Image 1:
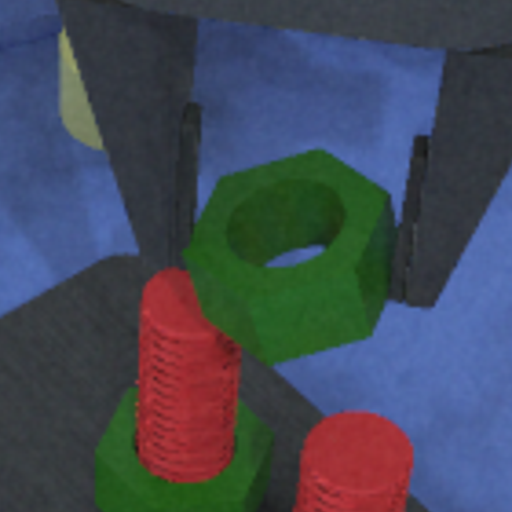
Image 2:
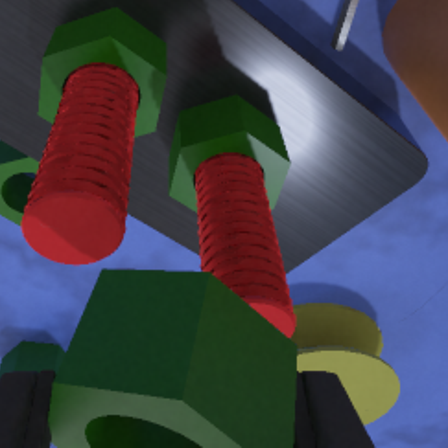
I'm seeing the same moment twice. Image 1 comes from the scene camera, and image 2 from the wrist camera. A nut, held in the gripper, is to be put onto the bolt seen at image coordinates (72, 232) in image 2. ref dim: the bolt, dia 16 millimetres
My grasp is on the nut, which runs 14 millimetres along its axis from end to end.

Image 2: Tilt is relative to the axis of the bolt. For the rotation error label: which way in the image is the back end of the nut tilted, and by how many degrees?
Left, 15°
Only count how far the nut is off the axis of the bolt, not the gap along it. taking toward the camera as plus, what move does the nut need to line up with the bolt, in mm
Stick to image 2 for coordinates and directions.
+4.0 mm
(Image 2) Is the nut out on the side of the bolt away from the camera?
Yes
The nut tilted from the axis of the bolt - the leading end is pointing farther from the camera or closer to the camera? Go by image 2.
Closer
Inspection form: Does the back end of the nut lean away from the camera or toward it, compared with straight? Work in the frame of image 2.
The back end leans 3° away from the camera.
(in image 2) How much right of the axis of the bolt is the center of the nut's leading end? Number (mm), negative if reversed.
17.1
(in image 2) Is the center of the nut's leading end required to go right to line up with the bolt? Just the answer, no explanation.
No
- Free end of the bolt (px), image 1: (193, 298)
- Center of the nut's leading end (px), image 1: (303, 290)
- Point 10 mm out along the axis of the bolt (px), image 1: (196, 251)
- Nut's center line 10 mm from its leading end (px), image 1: (290, 241)
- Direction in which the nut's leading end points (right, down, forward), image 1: [0.28, 0.57, 0.77]
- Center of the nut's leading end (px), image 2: (185, 333)
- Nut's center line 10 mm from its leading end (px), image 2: (164, 421)
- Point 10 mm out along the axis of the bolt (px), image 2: (58, 297)
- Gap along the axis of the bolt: 11.3 mm
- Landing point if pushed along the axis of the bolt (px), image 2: (183, 258)
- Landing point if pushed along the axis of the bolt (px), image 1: (297, 343)
